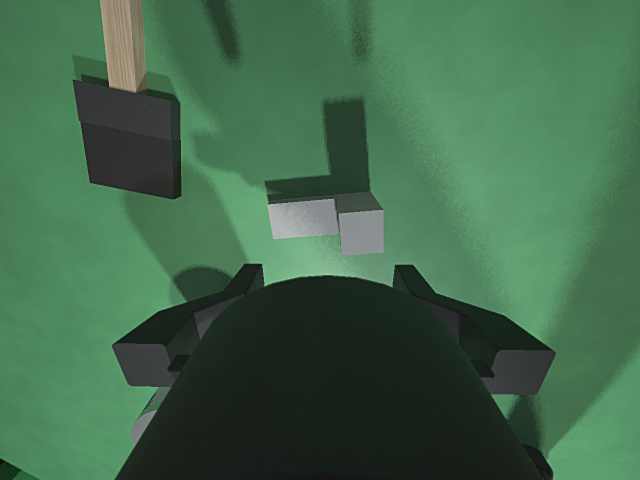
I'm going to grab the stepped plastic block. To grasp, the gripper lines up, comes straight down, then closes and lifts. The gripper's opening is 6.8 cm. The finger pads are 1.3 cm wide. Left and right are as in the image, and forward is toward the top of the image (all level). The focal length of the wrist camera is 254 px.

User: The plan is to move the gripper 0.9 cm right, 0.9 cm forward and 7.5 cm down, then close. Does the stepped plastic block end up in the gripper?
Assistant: Yes.

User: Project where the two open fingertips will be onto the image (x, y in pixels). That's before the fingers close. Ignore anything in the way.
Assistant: [296, 215] and [383, 215]

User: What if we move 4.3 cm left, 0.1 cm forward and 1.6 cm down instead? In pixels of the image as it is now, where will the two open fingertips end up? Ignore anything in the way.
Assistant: [196, 256] and [312, 257]

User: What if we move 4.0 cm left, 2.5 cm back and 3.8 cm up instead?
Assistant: [157, 367] and [313, 370]

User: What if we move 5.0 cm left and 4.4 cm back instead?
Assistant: [186, 336] and [299, 337]

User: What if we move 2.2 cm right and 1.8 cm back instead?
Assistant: [305, 302] and [430, 304]
